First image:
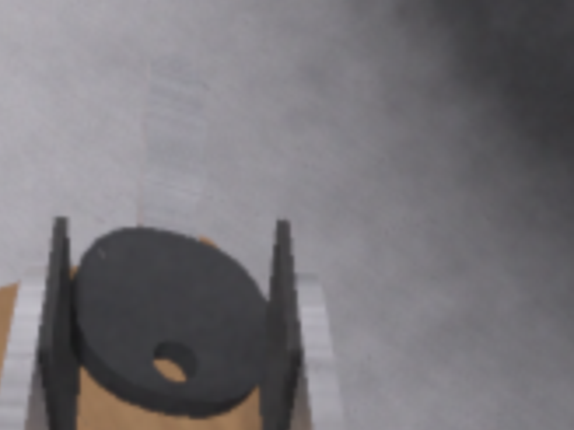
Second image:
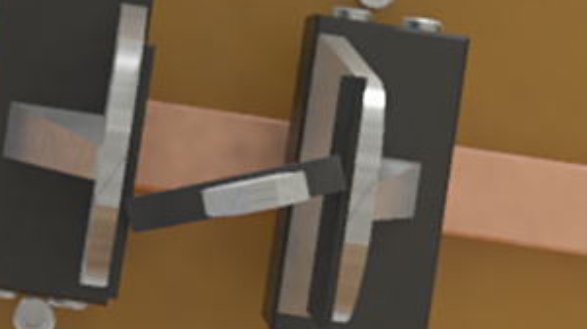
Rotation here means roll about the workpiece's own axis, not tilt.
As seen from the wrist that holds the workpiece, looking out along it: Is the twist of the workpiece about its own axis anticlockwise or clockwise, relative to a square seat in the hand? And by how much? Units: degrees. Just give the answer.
20° clockwise

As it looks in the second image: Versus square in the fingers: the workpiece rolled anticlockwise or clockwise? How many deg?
20° anticlockwise

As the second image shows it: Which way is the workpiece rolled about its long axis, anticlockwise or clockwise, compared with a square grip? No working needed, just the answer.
anticlockwise
